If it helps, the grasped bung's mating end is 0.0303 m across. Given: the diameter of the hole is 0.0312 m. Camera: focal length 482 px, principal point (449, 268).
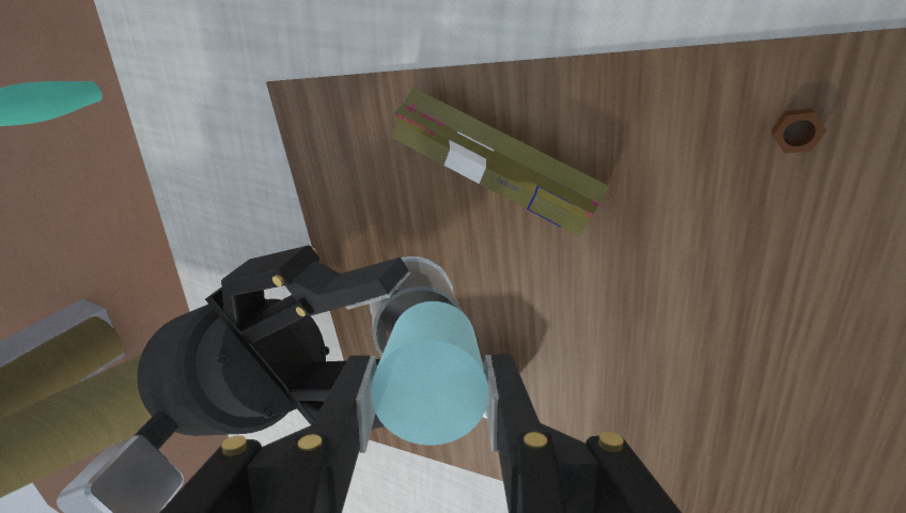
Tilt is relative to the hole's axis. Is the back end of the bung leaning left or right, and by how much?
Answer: Left, 9°

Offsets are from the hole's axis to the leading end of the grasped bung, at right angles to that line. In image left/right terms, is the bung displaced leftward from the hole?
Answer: No

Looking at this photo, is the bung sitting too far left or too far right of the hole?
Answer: It's sitting too far right.
